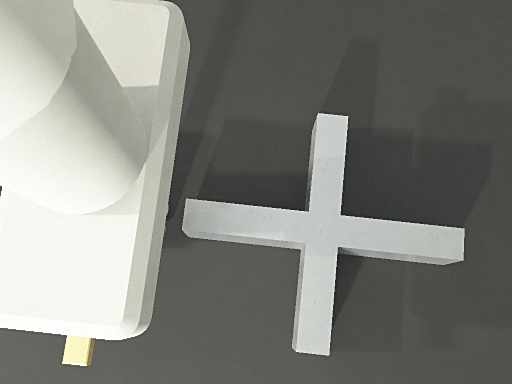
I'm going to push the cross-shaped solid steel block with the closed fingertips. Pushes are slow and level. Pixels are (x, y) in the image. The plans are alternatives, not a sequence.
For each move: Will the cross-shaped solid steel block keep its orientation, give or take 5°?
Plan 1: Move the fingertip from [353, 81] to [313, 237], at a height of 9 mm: Yes
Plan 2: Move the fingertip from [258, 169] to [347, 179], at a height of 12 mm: No
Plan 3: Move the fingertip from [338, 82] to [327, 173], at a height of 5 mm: Yes
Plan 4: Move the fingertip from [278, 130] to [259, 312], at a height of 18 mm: No
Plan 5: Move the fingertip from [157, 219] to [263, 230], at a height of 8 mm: Yes
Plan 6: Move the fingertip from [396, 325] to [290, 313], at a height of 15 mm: No
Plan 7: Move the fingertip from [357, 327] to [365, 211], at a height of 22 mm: No
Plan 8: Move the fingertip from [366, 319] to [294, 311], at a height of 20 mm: No
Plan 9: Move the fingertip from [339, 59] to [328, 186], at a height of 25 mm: Yes
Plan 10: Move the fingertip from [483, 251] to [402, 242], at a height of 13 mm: Yes
